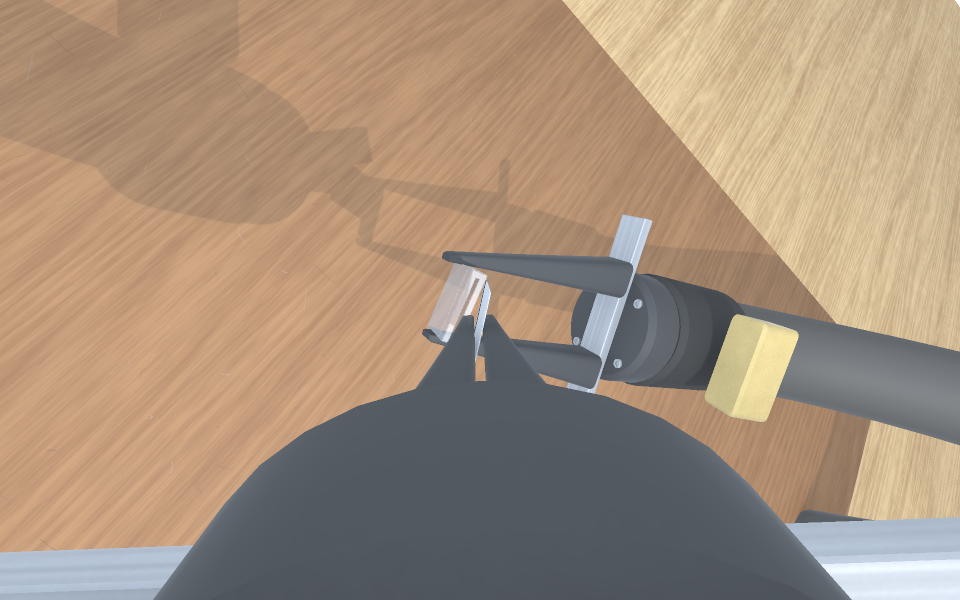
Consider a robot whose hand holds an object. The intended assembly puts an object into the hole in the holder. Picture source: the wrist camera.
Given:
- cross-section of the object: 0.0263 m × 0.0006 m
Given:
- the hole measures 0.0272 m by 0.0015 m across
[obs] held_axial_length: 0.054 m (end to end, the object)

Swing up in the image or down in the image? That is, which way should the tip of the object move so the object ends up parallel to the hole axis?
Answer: up

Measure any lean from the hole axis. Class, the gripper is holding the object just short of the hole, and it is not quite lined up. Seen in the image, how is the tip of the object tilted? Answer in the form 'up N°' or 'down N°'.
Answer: down 7°

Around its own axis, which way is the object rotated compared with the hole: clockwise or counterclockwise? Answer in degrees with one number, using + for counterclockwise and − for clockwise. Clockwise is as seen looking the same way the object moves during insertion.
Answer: +11

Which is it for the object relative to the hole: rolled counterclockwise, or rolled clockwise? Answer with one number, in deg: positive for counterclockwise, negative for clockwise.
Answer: +11

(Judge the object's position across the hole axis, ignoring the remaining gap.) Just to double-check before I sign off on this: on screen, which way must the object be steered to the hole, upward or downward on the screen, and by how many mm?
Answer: Downward, 2.1 mm

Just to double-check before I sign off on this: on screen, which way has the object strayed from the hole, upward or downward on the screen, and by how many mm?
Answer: Upward, 2.1 mm

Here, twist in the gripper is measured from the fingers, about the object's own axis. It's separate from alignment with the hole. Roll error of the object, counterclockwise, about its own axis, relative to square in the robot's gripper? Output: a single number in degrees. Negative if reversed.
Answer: -15

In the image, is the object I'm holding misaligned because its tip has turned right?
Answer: Yes

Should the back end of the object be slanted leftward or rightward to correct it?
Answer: It should be slanted rightward.

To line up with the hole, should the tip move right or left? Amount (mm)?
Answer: left, 1.2 mm

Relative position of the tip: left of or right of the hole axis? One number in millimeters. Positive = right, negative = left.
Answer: +1.2
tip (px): (478, 311)
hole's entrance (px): (464, 308)
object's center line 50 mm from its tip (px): (480, 335)
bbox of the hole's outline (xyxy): [450, 278, 479, 338]
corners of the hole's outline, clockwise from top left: (476, 278), (479, 279), (453, 338), (450, 337)
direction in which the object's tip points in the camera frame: [0.01, -0.12, 0.99]
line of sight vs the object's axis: 8°
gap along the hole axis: 14.3 mm
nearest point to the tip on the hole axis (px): (476, 317)
